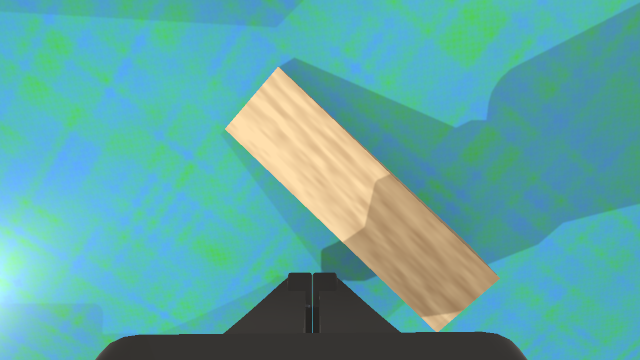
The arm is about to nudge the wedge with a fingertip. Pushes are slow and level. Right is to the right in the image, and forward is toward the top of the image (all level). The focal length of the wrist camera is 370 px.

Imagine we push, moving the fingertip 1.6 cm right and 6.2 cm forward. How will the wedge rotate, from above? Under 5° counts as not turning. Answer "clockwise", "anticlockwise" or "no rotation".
clockwise

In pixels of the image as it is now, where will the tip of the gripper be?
(360, 116)

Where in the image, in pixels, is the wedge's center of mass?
(382, 219)
